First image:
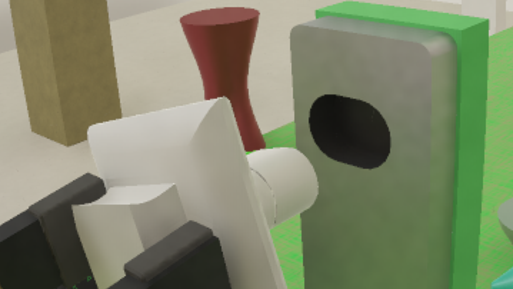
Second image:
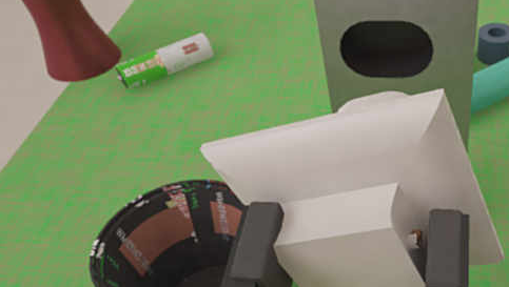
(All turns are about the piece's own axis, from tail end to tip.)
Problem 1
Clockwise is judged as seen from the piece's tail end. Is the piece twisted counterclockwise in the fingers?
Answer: yes
